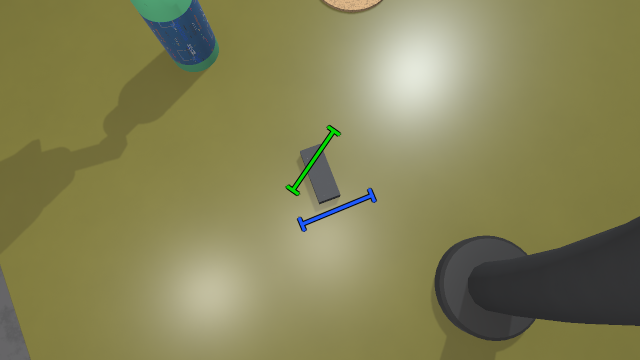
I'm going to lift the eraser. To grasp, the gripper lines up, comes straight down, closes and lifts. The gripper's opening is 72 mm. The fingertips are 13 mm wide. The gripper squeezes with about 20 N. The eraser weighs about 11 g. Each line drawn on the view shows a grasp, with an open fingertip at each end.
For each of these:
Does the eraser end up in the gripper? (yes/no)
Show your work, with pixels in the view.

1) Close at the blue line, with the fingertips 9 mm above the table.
Open fingertips: (301, 224) and (371, 195)
Way in: clear.
Between the pads: nothing. They close 5 mm to the side of it.
Answer: no
